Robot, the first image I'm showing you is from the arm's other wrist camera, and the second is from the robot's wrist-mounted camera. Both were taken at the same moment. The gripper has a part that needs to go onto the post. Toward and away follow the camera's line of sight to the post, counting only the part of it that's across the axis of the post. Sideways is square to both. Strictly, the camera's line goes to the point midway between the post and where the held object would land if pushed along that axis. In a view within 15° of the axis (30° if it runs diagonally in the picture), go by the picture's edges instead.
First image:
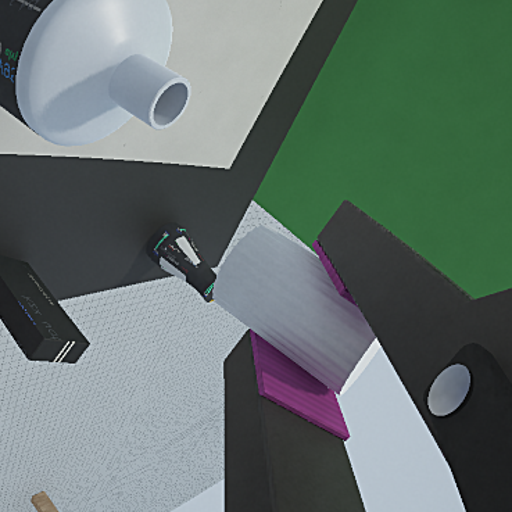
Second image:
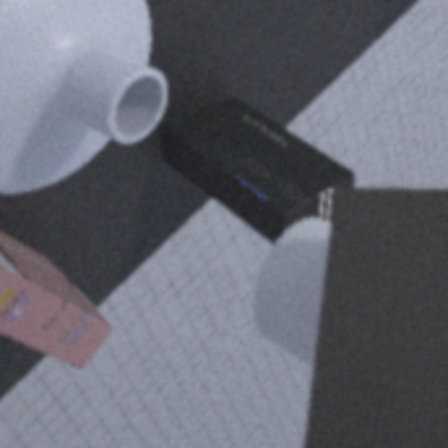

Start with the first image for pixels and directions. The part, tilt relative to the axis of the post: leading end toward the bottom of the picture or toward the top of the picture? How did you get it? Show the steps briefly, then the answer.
Leading end at [243, 264]
20 mm back along its center line: [329, 325]
If it were straight, that would be at [327, 330]
The difference has a component of 5.5 px toward the top of the picture
At about 5.56 px/mm, that's 5.5 / 5.56 = 1.0 mm
Its tail end leans asin(1.0 / 20) = 3° that way, so its leading end points toward the bottom of the picture
=> down
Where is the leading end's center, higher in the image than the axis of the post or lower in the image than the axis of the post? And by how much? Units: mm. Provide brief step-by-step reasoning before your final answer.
Leading end at [243, 264], post at [171, 104]
Gap along the axis ≈ 33.2 mm
Pushed straight on, it lands at [123, 174]
Its miss has a component of 84.5 px toward the bottom of the picture
Scale that way ≈ 4.75 px/mm
Offset = 84.5 / 4.75 = 17.8 mm
=> 17.8 mm lower
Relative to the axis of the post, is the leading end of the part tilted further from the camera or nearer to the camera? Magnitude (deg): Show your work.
If it were straight, the part would be seen about 73° from end-on
It's seen about 69° from end-on
Its tail end leans 73 - 69 = 4° nearer to the camera, so its leading end points further from the camera
=> 4 degrees further
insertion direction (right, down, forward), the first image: [-0.74, -0.60, 0.29]
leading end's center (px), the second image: [294, 277]
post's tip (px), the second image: [139, 106]
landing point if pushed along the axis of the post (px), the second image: [142, 200]
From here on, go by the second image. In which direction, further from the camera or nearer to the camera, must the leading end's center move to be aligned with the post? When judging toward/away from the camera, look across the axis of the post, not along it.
nearer
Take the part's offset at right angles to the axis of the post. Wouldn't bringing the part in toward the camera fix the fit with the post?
Yes
